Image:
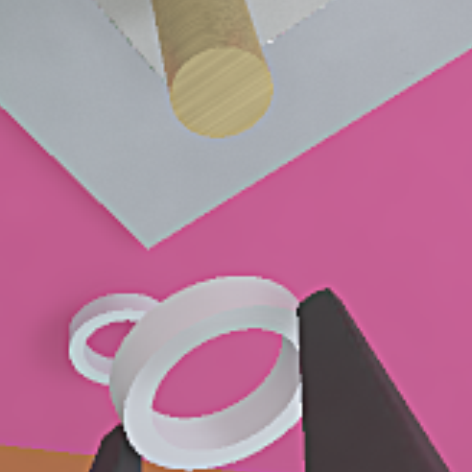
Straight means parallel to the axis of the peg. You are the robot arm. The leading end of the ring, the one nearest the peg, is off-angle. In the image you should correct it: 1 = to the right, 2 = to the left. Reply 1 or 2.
1
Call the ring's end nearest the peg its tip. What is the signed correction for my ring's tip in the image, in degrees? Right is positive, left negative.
14°
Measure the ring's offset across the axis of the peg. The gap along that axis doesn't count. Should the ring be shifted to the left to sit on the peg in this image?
No
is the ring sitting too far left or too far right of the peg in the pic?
too far left
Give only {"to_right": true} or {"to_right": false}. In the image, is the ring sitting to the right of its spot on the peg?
{"to_right": false}
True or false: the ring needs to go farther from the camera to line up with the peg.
False
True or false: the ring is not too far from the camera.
False
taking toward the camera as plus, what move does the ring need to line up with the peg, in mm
+16.5 mm
